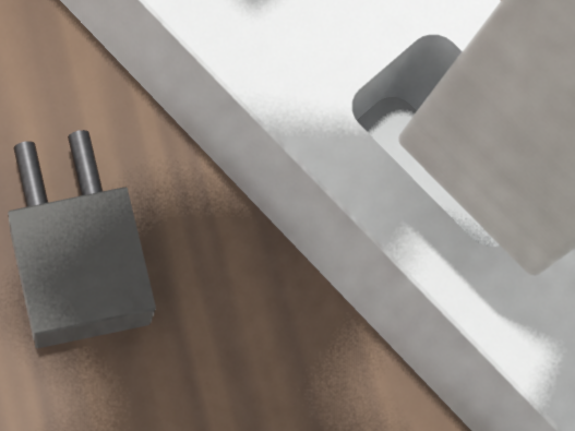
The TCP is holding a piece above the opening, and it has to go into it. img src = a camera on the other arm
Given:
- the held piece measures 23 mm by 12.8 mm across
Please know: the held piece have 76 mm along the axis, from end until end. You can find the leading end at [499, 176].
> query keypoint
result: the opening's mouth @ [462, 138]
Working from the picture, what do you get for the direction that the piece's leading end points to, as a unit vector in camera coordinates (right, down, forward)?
[-0.06, 0.24, 0.97]
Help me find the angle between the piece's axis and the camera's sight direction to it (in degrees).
32
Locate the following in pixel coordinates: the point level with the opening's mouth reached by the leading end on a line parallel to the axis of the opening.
[465, 209]
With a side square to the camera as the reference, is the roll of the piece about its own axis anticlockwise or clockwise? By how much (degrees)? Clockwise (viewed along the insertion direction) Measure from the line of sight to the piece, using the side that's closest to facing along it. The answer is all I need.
3° clockwise
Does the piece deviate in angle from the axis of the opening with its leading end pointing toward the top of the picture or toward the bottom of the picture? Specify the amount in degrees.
3° down
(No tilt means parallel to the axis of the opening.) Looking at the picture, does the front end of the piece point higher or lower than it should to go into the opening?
lower
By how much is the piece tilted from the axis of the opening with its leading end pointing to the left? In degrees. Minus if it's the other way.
3
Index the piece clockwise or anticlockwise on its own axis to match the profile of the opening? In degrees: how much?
0°
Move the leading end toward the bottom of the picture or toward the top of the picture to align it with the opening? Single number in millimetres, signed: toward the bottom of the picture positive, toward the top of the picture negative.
-9.6
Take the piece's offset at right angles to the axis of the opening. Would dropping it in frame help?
No
